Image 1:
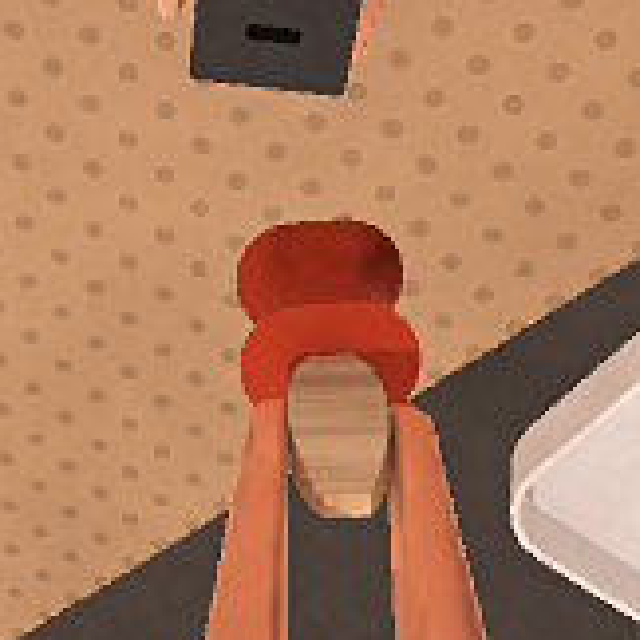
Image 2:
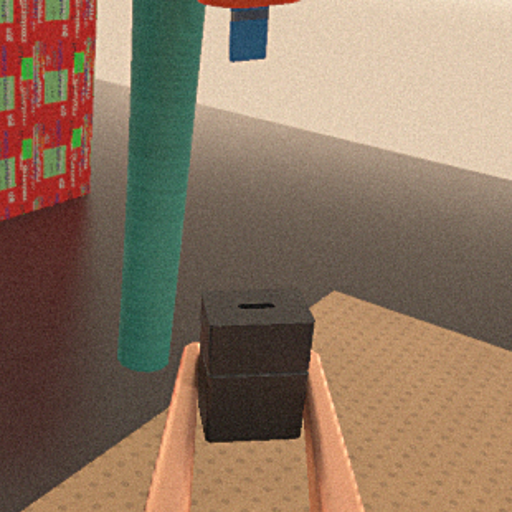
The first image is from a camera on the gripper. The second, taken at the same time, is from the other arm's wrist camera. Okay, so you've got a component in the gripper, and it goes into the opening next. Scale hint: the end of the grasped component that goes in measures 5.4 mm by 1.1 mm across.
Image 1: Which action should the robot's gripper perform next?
Tilt the component's back end 3 degrees to the left and 7 degrees away from the viewer, pivoting on its tip. Twist it 10 degrees clockwise, as seen from its back end. Move the component 4.1 mm to the left. Then guide it straight in.
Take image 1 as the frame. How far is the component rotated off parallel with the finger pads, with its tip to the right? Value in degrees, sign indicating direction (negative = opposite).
-2
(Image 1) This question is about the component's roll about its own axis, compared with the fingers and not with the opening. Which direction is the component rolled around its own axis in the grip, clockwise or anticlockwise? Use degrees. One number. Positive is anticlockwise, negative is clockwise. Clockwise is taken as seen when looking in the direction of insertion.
5
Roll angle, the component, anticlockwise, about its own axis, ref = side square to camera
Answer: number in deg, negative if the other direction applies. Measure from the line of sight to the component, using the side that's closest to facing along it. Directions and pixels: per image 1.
-5
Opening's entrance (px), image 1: (274, 34)
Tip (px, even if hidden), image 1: (314, 237)
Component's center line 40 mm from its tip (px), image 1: (345, 490)
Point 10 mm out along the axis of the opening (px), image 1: (273, 81)
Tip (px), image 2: (247, 59)
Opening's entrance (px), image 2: (256, 306)
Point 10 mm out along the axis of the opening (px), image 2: (260, 249)
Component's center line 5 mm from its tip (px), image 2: (249, 20)
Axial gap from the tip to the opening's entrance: 38.3 mm
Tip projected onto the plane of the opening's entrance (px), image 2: (233, 308)
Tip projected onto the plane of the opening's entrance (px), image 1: (312, 34)
